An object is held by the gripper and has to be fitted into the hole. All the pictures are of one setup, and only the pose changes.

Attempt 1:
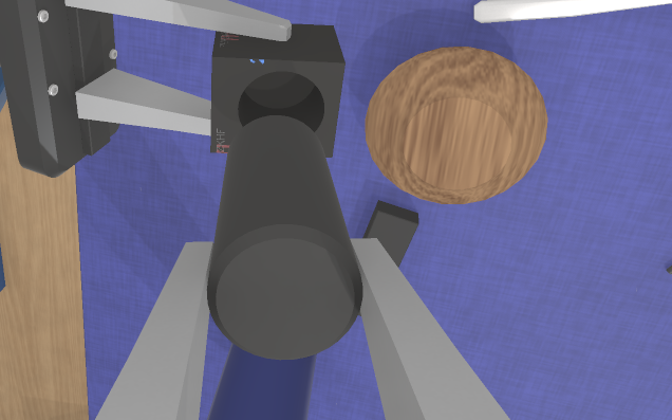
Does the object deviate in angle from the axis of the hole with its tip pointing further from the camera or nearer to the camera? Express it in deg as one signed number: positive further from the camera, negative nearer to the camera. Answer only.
13
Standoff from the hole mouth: 29.7 mm

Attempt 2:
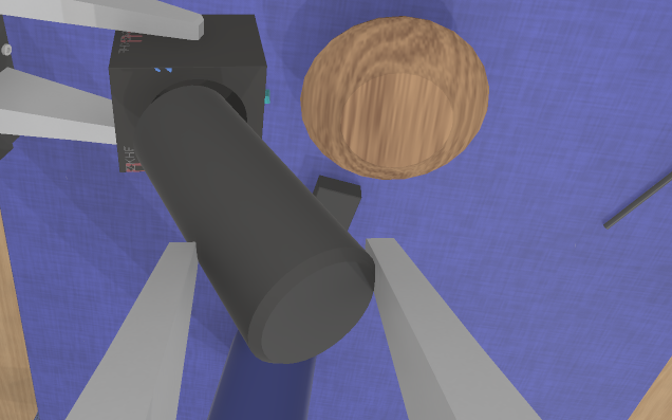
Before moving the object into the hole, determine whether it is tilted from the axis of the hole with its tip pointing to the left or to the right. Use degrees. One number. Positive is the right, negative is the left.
-21
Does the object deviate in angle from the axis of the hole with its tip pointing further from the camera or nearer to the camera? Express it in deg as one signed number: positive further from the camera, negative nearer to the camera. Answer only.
3
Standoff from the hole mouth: 7.1 mm

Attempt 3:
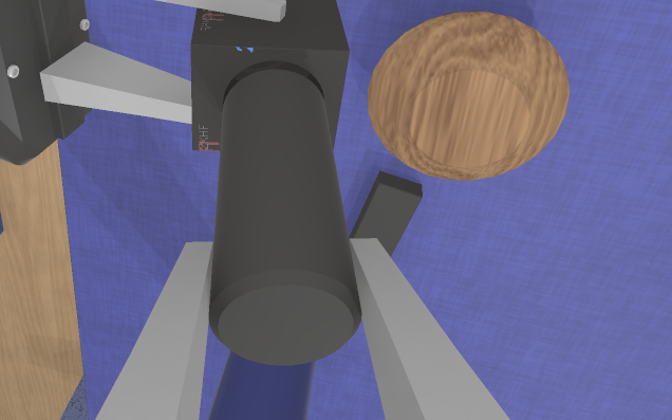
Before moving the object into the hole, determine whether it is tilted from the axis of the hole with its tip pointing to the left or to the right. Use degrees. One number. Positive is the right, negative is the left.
0
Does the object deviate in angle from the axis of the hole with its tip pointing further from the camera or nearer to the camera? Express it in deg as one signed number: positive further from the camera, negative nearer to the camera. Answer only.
0
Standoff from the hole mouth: 2.7 mm

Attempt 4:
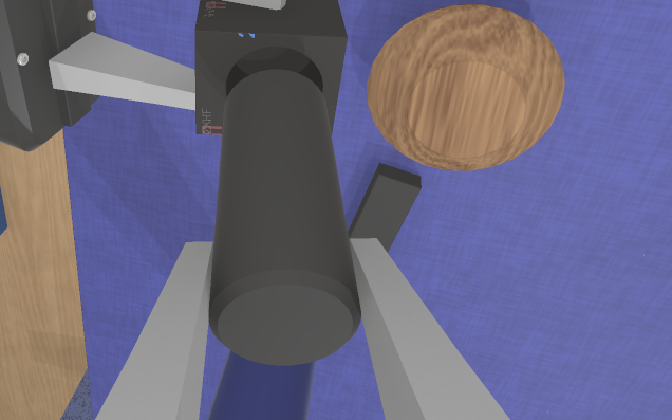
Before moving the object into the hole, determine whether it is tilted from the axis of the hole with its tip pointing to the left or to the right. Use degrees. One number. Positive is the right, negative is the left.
0
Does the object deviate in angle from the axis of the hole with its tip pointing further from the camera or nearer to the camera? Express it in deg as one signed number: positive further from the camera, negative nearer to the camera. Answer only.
0
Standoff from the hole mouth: 11.5 mm

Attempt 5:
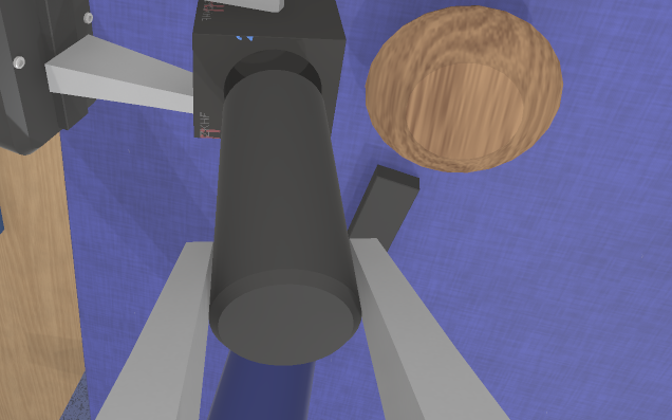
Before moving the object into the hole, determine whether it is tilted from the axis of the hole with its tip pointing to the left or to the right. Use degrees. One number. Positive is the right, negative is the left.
0
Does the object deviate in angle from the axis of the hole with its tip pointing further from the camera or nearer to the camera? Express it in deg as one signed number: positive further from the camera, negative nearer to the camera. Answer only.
0
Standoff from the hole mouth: 9.8 mm

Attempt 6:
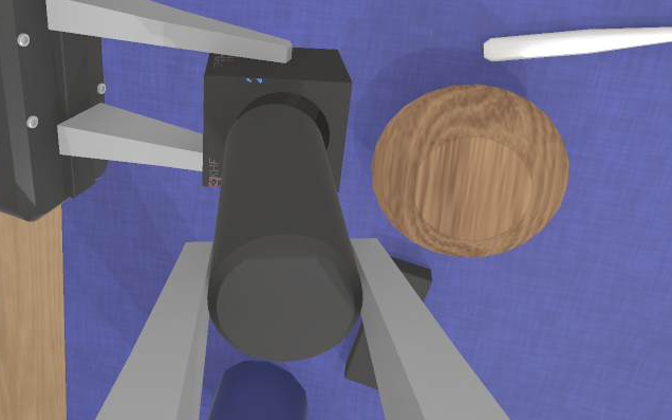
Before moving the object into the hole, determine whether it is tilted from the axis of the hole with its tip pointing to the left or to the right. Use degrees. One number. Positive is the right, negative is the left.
0
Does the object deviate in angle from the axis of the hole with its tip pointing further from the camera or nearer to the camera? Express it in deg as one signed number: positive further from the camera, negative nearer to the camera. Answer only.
2
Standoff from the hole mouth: 5.0 mm

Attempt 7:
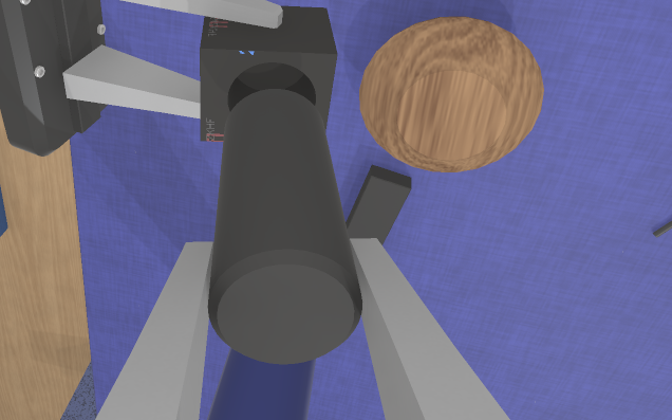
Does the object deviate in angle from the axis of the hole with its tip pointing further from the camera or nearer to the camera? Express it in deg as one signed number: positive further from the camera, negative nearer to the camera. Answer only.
8
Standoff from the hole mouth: 26.0 mm

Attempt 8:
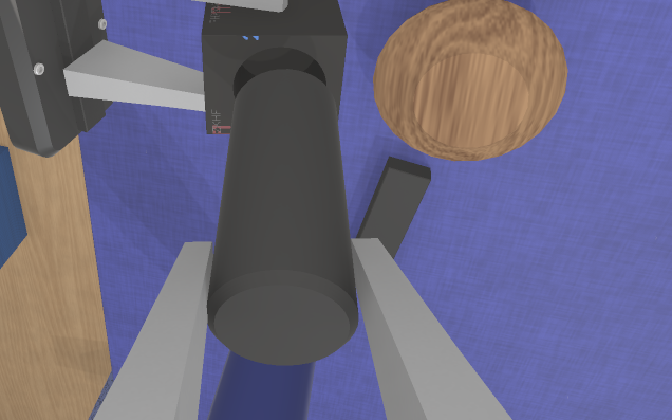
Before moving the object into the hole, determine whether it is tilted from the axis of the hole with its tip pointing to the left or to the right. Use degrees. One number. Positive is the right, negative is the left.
3
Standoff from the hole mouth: 18.7 mm
